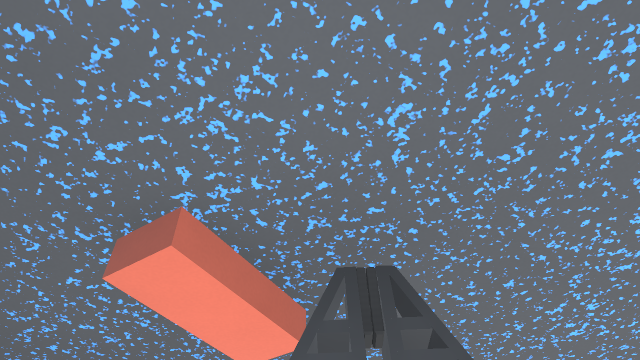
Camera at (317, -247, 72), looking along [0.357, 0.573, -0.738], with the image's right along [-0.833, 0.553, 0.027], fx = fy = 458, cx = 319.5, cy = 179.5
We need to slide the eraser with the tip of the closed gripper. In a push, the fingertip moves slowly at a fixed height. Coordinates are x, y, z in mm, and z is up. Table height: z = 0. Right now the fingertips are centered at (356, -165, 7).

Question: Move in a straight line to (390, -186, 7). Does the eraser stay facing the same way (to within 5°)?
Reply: No

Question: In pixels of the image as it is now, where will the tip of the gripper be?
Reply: (196, 280)

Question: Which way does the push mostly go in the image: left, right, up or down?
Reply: left

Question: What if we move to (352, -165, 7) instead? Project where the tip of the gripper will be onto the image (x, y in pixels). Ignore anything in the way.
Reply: (382, 268)

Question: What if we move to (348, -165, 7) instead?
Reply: (395, 262)

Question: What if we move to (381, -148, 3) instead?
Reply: (319, 320)
